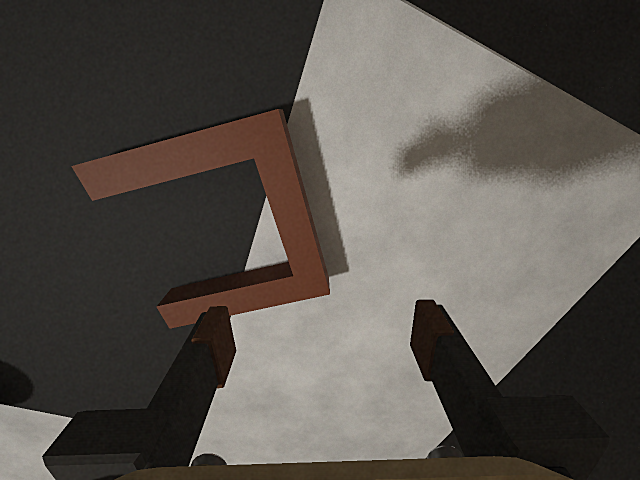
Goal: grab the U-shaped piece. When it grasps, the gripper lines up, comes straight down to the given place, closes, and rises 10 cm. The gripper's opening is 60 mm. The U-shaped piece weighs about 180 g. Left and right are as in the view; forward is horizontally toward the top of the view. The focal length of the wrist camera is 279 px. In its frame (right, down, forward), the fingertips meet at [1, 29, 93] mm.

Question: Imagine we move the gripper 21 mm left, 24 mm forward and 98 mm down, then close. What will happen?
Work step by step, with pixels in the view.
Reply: Open fingertips: [235, 186] and [333, 183]
Their height above the table: 33 mm
Way in: clear.
Between the pads: nothing. They close 8 mm short of it.
Answer: The fingers miss it, and close on air.

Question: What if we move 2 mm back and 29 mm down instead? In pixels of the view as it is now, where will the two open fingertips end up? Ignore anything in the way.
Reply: [251, 285] and [390, 281]

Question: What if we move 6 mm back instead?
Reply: [234, 343] and [409, 337]

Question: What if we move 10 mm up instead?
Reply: [223, 352] and [422, 345]

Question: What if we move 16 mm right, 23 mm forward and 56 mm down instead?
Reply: [290, 209] and [414, 205]
